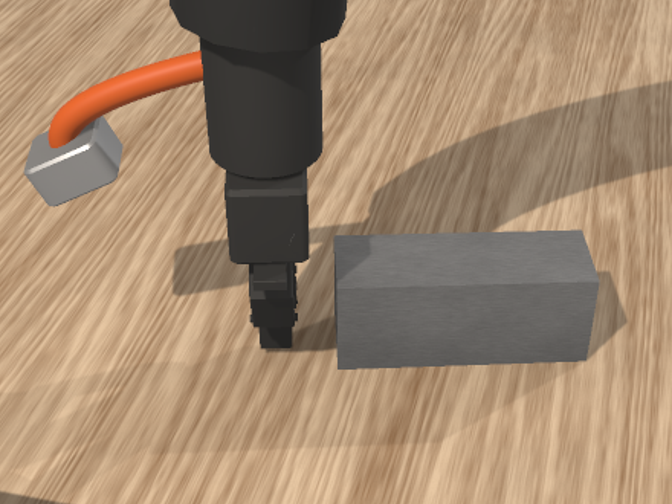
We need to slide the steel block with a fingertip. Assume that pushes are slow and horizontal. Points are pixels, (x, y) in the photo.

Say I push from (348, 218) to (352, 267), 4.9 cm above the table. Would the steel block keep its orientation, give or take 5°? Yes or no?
No
